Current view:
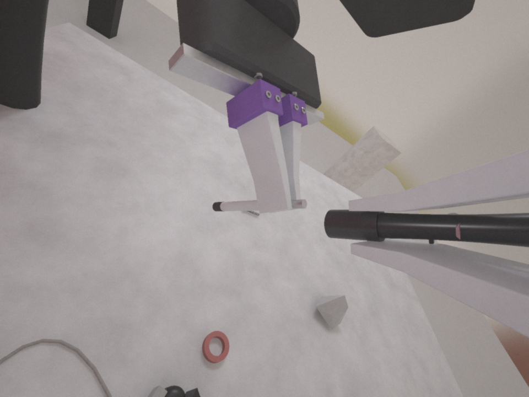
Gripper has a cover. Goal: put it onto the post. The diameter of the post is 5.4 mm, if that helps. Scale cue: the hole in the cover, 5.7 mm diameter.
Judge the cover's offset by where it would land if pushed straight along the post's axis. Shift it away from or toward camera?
Away
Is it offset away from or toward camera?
Toward
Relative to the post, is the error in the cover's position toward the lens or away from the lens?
Toward the lens
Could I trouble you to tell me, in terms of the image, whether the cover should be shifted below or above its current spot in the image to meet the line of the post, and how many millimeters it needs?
Above, 10.1 mm
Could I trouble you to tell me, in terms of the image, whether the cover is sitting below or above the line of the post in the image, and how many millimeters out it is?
Below, 10.1 mm
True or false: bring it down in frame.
False
